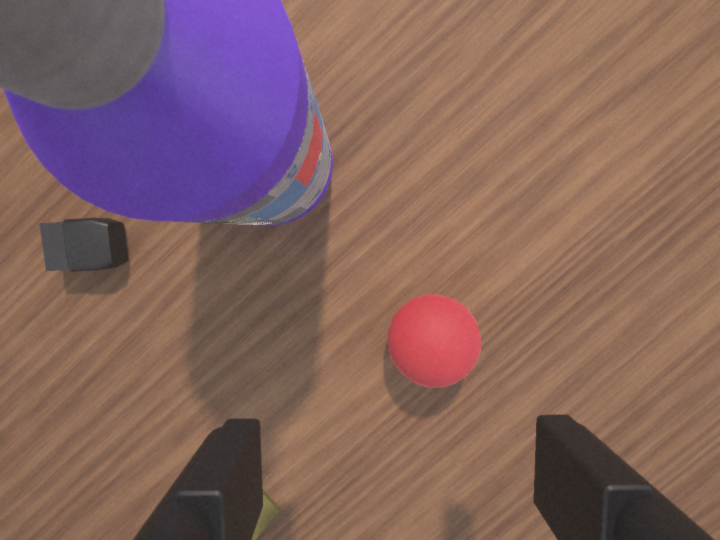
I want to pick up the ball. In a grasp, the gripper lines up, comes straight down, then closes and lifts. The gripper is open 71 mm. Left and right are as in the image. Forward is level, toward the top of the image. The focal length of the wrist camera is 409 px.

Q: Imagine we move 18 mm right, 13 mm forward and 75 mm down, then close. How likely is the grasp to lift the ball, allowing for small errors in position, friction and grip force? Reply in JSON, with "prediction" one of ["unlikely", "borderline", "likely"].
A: {"prediction": "likely"}

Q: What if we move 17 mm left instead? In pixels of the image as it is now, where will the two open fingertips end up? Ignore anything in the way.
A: (196, 463) and (468, 460)

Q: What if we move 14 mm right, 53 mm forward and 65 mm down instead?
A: (331, 247) and (506, 245)

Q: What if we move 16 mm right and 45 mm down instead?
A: (332, 393) and (523, 391)

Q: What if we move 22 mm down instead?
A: (278, 423) and (504, 421)

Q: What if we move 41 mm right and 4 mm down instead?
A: (416, 454) and (676, 450)
